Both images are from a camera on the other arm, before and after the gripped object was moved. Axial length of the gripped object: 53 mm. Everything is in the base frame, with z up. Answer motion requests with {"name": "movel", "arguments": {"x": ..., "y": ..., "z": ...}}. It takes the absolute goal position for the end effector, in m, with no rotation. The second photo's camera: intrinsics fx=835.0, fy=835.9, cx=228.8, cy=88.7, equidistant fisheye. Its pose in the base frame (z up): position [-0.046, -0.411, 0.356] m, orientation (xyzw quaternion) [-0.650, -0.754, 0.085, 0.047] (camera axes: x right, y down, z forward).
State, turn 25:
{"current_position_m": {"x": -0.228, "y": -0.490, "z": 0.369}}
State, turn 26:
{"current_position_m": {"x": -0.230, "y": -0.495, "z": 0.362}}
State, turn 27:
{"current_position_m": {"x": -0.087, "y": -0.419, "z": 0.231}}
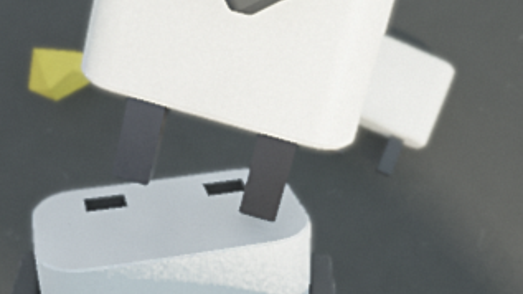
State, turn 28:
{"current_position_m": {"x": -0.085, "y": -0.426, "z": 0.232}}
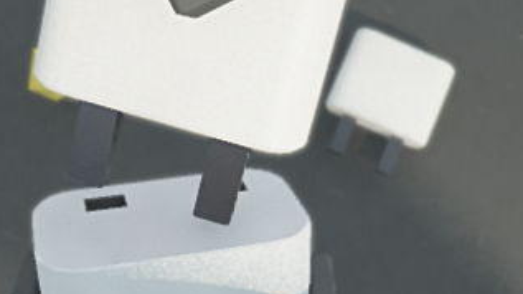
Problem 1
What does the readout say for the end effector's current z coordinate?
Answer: 0.232 m

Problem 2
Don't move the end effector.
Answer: {"name": "movel", "arguments": {"x": -0.085, "y": -0.426, "z": 0.232}}

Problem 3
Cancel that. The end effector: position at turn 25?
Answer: {"x": -0.228, "y": -0.490, "z": 0.369}
